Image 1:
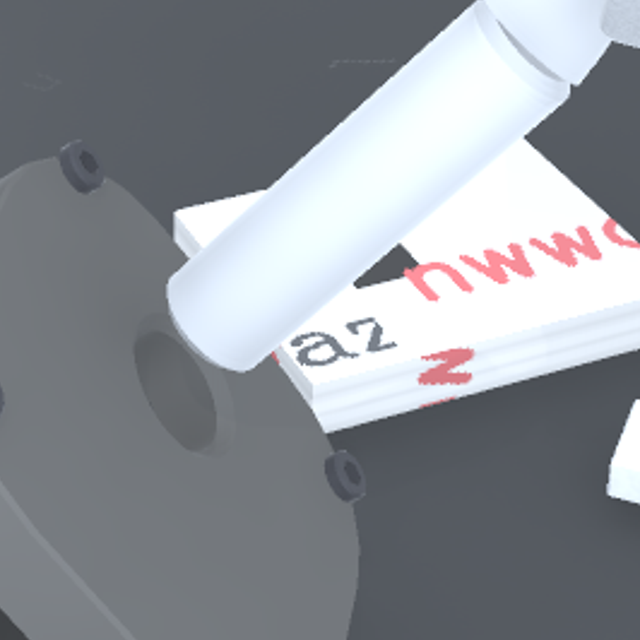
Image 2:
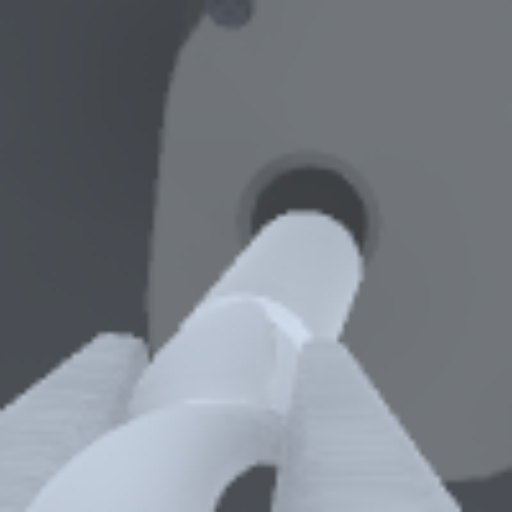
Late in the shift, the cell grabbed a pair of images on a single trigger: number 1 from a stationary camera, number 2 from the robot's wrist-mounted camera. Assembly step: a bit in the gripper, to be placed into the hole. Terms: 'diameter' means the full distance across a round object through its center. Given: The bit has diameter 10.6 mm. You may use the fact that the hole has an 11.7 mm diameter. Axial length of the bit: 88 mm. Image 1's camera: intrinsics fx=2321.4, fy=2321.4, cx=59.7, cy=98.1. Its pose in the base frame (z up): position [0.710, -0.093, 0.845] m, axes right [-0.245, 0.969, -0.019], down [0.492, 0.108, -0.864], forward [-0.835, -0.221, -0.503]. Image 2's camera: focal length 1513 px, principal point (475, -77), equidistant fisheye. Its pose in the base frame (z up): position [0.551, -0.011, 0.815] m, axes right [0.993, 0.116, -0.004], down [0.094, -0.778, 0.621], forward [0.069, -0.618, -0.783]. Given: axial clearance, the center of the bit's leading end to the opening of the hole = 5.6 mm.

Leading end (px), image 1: (205, 328)
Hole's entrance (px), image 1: (185, 384)
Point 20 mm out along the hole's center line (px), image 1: (366, 290)
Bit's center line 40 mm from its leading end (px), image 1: (537, 36)
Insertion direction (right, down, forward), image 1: [-0.74, 0.46, 0.49]
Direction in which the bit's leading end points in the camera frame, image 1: [-0.63, 0.62, 0.47]
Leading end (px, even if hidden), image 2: (306, 264)
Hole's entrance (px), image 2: (308, 222)
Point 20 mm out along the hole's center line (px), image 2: (303, 218)
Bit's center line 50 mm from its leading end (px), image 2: (217, 415)
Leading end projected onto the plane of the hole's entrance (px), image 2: (307, 264)
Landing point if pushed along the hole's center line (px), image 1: (156, 353)
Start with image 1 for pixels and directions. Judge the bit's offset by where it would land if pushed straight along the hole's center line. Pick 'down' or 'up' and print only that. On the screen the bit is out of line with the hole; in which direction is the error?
up
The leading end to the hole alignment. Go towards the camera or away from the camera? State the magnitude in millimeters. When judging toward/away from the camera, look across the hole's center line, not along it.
Away, 1.9 mm
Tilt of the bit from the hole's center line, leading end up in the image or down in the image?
Down
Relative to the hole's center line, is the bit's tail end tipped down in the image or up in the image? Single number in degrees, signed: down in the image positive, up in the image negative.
-11
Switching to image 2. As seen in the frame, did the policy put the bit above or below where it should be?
Below
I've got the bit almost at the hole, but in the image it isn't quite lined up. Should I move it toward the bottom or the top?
top
